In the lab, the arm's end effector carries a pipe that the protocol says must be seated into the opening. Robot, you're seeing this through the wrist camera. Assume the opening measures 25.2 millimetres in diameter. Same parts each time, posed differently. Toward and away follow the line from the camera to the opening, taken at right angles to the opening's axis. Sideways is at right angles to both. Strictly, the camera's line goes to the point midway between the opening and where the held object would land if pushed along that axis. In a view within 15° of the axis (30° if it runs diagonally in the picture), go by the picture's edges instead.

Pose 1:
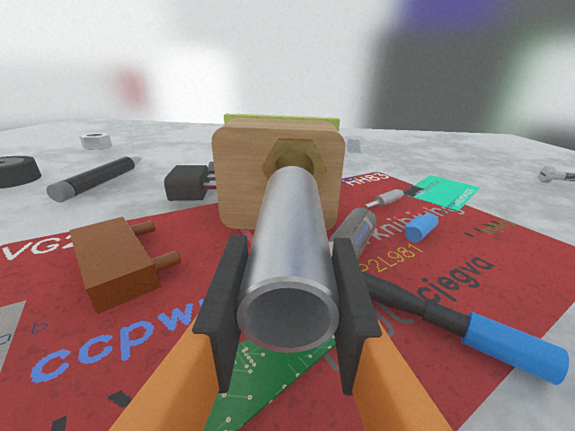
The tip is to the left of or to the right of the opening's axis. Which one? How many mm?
left, 1 mm
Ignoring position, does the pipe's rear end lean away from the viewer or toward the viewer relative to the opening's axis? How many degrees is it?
0 degrees
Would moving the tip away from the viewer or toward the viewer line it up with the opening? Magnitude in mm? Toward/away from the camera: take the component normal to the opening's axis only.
away, 3 mm
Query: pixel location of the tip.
(292, 191)

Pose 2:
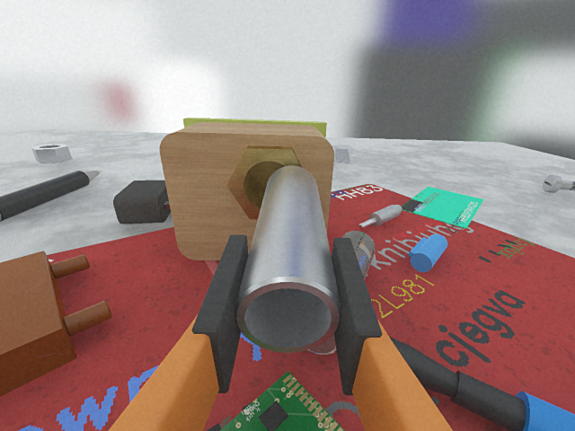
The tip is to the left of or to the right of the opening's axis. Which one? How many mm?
right, 11 mm
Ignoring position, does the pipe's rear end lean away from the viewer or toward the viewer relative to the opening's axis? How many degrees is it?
away, 3 degrees
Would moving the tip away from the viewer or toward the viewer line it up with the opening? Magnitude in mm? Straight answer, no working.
toward, 1 mm
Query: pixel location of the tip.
(292, 190)

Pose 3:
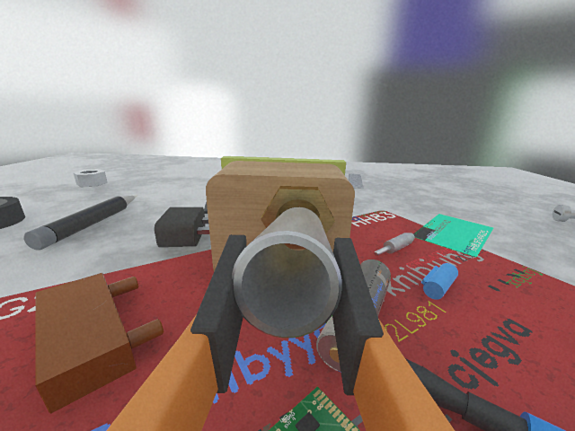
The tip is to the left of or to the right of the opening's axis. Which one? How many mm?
0 mm
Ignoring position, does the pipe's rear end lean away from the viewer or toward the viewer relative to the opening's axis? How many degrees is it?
toward, 16 degrees
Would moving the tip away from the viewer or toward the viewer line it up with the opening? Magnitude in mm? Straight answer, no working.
0 mm
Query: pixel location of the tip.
(298, 231)

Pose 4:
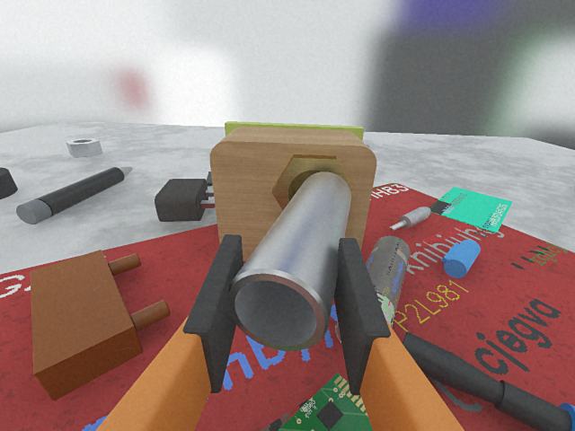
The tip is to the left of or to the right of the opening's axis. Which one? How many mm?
right, 6 mm
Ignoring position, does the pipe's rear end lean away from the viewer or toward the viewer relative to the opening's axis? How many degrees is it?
toward, 5 degrees
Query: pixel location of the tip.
(325, 196)

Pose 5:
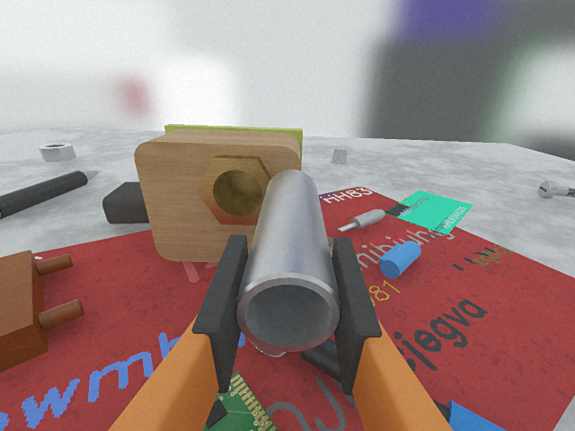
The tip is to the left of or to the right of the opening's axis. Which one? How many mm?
right, 26 mm
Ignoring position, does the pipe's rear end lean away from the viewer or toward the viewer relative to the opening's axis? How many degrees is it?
0 degrees
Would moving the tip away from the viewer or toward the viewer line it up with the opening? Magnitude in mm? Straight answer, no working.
away, 11 mm
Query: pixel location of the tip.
(291, 194)

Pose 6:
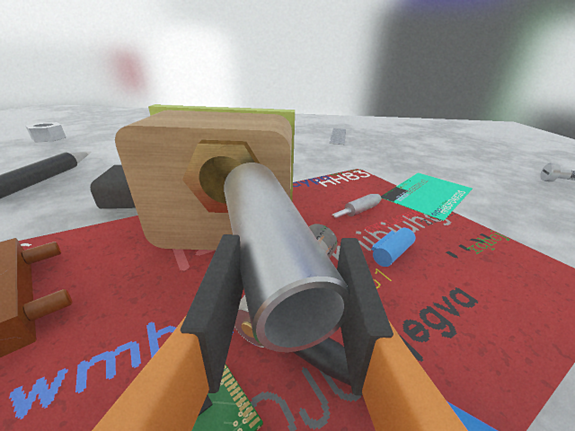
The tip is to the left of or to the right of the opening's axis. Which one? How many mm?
right, 12 mm
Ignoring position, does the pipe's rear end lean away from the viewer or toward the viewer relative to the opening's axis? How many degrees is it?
toward, 9 degrees
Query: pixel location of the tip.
(251, 188)

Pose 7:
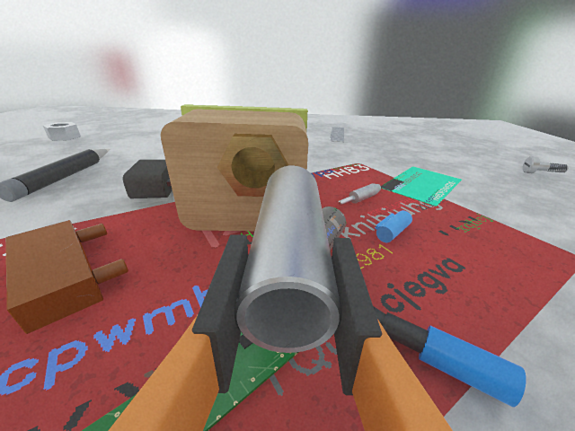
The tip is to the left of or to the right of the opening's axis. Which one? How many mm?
right, 22 mm
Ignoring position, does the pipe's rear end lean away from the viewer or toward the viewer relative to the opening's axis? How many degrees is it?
toward, 2 degrees
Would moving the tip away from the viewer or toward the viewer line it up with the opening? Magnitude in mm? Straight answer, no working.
away, 4 mm
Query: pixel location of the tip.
(292, 190)
